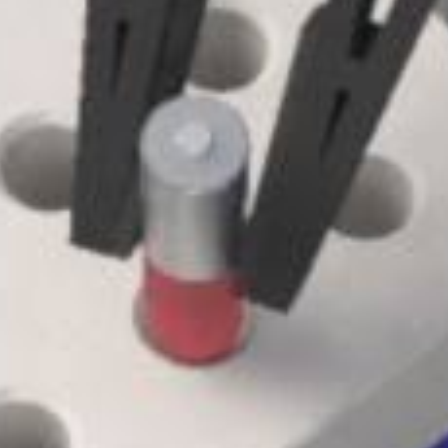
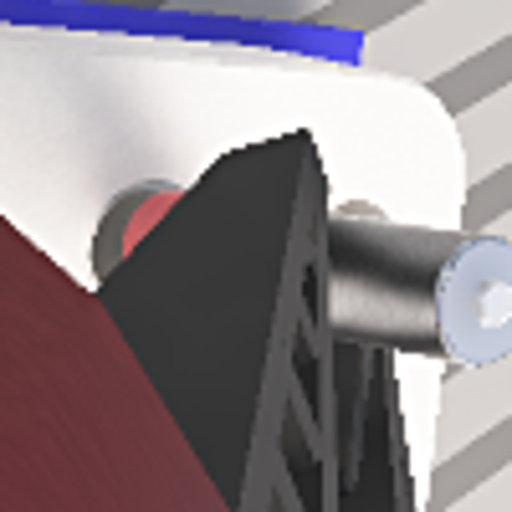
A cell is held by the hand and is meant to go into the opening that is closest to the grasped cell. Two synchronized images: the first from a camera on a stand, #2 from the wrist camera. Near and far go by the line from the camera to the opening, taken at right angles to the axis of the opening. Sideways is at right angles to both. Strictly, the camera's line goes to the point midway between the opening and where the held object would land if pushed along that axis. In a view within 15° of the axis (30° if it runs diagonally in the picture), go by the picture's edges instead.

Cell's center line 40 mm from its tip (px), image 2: [453, 295]
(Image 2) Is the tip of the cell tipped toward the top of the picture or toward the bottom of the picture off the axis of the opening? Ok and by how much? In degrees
Down, 6°
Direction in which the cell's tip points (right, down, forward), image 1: [-0.02, 0.38, 0.93]
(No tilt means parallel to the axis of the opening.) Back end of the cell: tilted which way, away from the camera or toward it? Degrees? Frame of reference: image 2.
Away from the camera, 5°
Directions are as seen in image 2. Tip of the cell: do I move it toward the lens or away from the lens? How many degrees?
Away from the lens, 5°
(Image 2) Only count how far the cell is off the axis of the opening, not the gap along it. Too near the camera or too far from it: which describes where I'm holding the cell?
Too far from it.
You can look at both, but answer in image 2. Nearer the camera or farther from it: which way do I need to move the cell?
Nearer the camera.
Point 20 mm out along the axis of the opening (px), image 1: [202, 218]
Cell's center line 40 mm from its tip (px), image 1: [195, 160]
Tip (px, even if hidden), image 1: [193, 314]
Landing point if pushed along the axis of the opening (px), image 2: [158, 243]
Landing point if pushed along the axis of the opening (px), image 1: [192, 322]
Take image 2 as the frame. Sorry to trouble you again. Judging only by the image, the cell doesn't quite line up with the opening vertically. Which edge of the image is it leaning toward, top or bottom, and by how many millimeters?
Top, 1 mm
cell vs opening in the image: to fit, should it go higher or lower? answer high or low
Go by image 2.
low
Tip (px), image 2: [166, 246]
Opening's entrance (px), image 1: [195, 314]
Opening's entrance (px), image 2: [149, 249]
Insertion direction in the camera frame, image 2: [-0.60, -0.05, 0.80]
